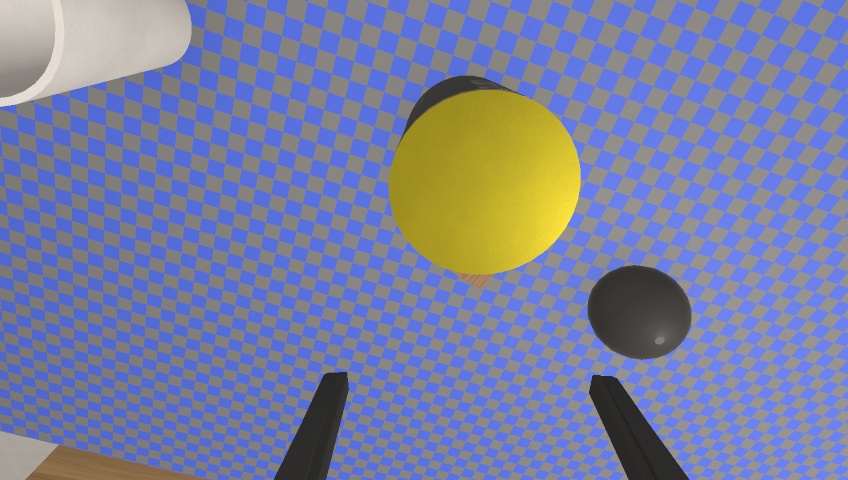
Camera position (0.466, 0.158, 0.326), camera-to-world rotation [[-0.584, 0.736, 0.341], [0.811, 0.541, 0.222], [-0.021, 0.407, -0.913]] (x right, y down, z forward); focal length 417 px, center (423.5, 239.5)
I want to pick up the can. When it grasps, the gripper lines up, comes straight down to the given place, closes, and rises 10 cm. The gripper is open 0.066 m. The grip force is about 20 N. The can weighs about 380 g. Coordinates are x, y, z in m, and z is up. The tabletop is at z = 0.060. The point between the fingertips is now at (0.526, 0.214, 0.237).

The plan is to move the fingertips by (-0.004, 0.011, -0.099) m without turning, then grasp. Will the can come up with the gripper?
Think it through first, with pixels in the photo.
Open fingertips: (408, 242) and (542, 243)
Their height above the table: 0.078 m
Way in: clear.
The fingers overlap it by 0.032 m from their tips.
They meet a corner or a slope.
That's too steep for friction to hold.
Answer: No.
